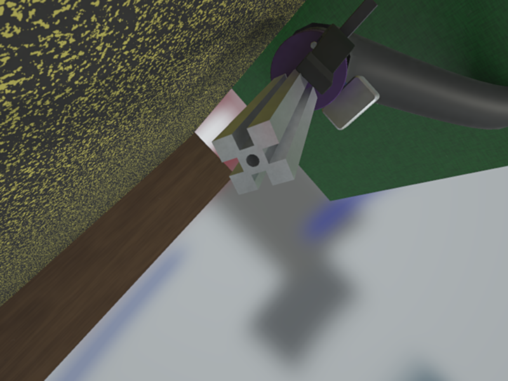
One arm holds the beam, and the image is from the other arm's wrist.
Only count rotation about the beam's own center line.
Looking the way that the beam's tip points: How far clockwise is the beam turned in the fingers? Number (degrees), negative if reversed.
-26

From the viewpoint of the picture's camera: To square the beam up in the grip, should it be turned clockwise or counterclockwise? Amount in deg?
26° counterclockwise

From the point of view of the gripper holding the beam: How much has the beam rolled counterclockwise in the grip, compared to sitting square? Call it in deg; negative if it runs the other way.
26
